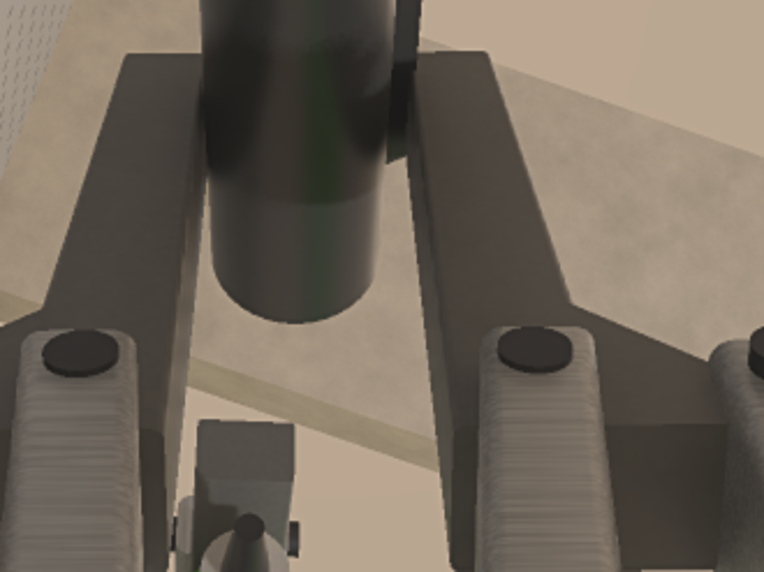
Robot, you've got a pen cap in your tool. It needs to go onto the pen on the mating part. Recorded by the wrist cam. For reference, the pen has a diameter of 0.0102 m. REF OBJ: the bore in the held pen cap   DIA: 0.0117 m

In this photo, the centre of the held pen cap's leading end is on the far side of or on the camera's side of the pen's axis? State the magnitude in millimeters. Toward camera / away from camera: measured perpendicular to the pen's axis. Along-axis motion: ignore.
far side, 10 mm
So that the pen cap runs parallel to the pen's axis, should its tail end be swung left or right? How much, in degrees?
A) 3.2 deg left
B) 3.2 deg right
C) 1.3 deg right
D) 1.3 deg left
B
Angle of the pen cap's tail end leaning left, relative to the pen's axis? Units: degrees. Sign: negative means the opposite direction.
3.2
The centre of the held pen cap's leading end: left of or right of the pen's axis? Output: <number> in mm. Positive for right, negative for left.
2
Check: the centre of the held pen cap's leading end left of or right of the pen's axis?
right
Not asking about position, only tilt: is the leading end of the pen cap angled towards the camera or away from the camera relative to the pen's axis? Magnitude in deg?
away, 1.4 deg
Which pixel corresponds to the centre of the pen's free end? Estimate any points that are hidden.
(249, 527)
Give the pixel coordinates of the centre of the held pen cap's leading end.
(295, 253)
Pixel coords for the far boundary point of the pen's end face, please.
(251, 513)
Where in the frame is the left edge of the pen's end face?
(234, 525)
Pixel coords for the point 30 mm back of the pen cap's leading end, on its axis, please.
(297, 40)
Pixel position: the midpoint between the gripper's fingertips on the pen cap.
(307, 108)
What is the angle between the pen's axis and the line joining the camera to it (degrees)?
27.2 deg
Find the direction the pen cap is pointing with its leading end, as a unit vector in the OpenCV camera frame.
[-0.02, 0.66, 0.75]
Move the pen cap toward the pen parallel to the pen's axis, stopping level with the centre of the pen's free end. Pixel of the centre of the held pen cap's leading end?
(274, 441)
